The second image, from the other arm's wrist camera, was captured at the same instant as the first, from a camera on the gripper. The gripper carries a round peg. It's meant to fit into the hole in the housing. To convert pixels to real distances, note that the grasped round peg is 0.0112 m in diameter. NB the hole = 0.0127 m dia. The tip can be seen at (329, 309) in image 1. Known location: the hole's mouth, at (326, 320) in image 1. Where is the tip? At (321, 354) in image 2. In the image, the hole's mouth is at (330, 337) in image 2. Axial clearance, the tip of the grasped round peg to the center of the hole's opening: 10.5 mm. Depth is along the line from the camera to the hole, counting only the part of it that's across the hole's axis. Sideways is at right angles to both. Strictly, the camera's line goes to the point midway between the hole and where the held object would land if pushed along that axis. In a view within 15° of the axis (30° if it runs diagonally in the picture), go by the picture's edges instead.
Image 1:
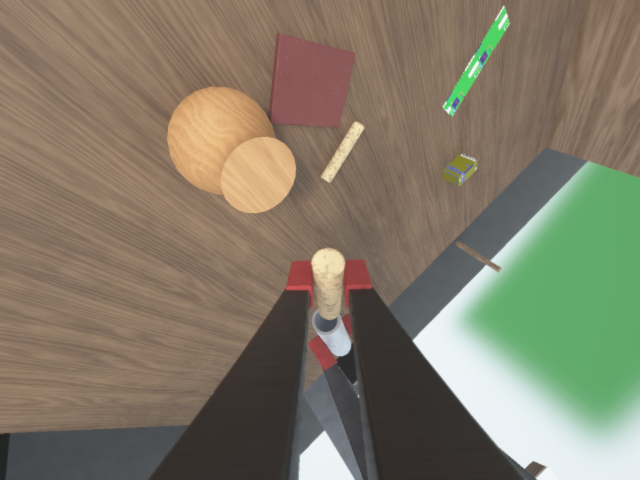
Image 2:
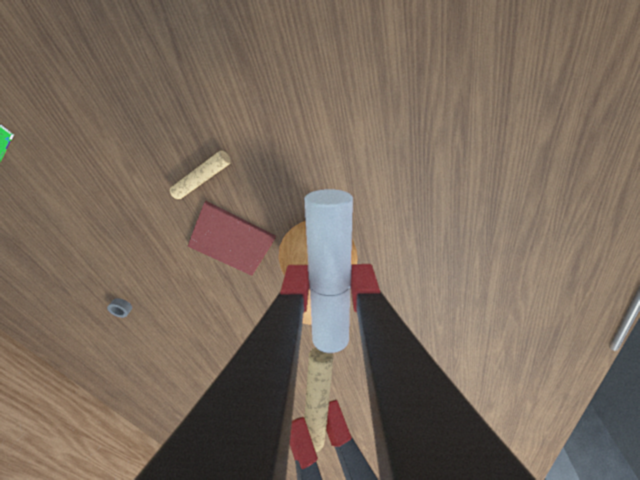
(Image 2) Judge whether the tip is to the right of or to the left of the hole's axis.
Left
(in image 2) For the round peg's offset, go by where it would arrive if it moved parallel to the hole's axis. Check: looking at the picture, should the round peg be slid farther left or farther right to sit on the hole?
Farther right
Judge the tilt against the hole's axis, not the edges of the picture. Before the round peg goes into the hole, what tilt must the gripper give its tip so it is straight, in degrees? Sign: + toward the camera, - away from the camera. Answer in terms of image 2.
+7°
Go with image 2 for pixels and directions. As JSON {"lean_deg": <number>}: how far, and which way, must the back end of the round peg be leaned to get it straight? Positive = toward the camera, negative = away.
{"lean_deg": -7}
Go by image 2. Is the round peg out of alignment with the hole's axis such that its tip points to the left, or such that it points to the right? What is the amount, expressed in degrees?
6° right
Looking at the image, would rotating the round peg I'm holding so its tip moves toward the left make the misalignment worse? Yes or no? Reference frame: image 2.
No
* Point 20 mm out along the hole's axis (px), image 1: (319, 308)
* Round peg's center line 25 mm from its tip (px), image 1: (328, 293)
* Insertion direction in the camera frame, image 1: [0.18, 0.51, 0.84]
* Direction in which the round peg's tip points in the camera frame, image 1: [0.03, 0.48, 0.88]
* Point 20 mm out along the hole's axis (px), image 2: (331, 369)
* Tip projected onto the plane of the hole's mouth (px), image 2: (320, 337)
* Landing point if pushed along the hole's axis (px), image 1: (332, 315)
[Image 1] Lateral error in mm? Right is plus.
4.2 mm
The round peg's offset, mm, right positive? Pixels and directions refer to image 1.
4.2 mm
